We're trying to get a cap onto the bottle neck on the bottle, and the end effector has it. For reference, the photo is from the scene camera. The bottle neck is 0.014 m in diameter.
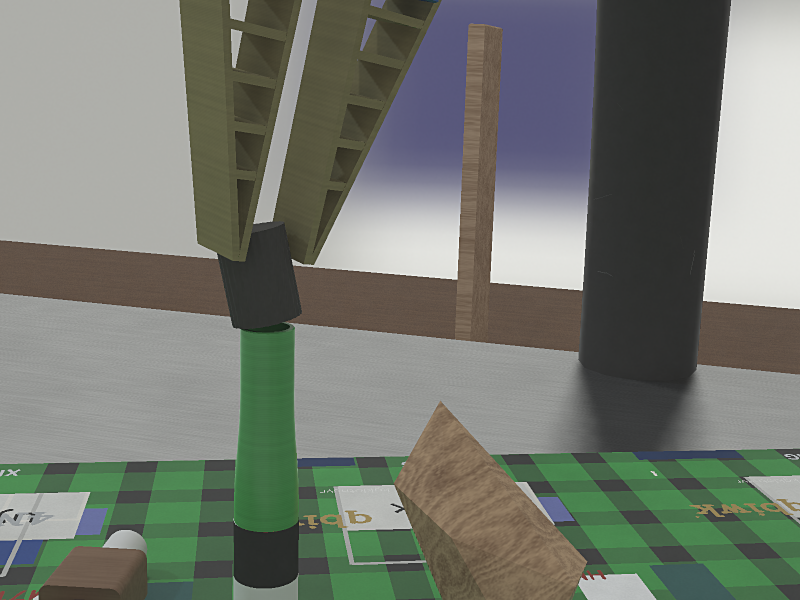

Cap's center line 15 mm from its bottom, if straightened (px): (267, 261)
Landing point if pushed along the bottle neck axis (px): (267, 326)
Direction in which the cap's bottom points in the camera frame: [0.17, 0.96, 0.20]
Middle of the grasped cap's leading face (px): (267, 319)
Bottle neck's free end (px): (267, 326)
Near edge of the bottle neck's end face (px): (267, 333)
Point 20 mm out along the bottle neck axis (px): (268, 249)
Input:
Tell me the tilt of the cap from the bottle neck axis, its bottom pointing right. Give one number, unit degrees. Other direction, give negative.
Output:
12
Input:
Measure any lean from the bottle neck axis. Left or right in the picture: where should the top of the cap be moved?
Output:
Right
